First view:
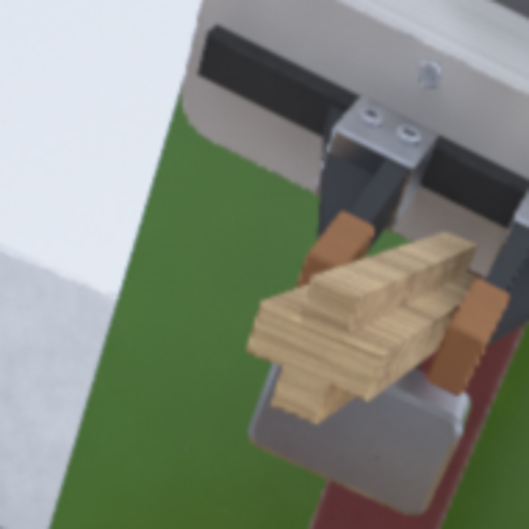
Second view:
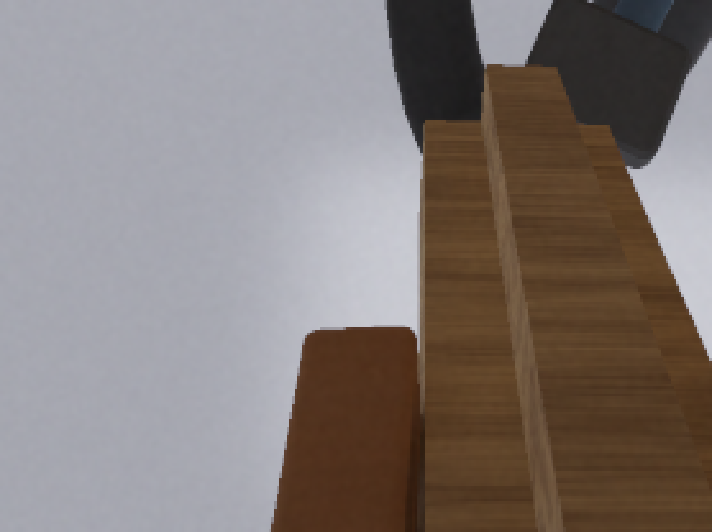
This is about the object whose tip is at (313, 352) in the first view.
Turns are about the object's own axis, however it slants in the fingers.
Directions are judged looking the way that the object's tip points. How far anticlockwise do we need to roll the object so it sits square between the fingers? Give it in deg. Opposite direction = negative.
+5

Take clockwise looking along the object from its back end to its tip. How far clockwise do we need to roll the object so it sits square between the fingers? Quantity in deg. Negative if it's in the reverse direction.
-5

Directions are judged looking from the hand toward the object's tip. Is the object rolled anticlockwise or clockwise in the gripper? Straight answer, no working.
Clockwise
